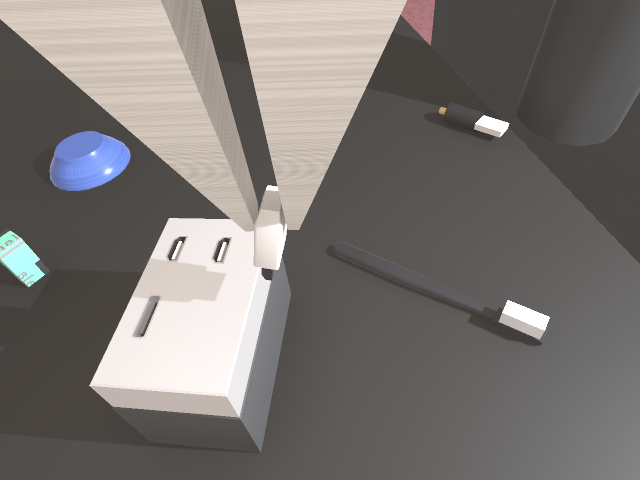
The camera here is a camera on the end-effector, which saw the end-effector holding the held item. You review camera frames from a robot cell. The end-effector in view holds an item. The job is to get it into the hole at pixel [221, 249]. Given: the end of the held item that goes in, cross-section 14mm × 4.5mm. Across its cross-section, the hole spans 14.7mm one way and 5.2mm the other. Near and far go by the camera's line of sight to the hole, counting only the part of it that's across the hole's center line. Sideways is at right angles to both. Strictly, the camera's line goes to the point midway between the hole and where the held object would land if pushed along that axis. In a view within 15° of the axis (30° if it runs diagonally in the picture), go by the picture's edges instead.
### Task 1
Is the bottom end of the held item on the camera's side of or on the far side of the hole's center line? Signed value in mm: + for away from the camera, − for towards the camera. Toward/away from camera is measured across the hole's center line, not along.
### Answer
-33.9

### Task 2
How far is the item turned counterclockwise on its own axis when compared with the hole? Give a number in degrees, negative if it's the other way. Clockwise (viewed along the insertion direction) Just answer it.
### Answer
+1

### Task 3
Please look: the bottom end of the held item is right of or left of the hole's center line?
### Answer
right

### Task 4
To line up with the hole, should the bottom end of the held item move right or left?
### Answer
left

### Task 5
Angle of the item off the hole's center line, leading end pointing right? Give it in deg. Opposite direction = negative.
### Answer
-12

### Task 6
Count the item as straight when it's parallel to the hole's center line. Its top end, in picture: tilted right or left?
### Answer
right
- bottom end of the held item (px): (269, 266)
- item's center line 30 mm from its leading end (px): (272, 210)
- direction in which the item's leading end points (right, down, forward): [-0.12, 0.69, 0.72]
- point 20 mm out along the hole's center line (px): (209, 219)
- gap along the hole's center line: 17.5 mm
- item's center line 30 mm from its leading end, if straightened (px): (254, 211)
